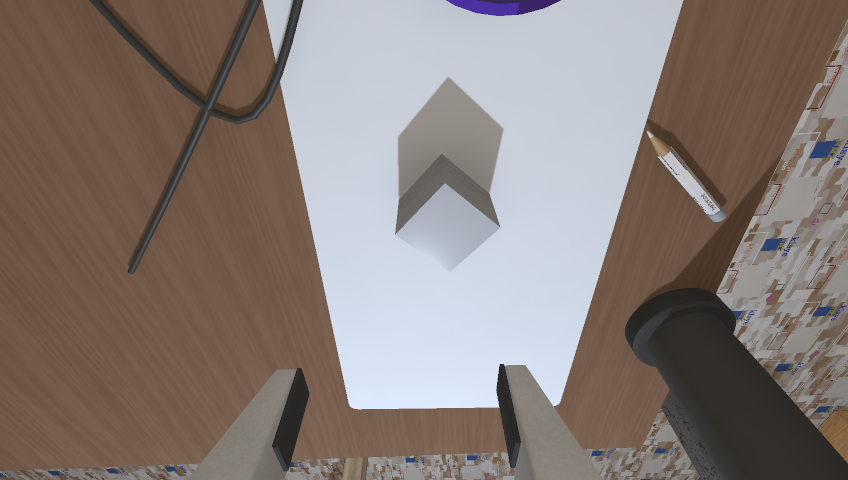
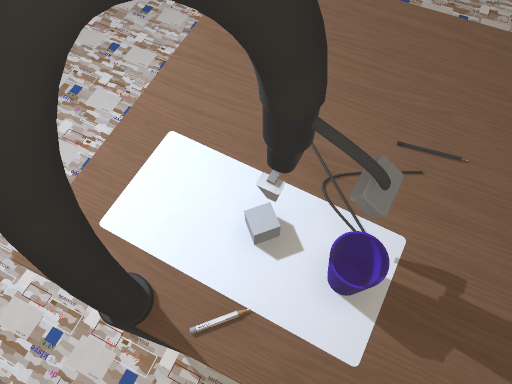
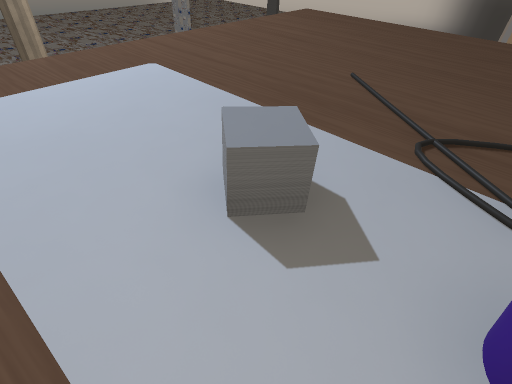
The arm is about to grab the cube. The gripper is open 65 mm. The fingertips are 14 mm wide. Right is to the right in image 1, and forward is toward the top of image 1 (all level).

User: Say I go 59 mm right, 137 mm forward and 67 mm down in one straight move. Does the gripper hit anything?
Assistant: No.
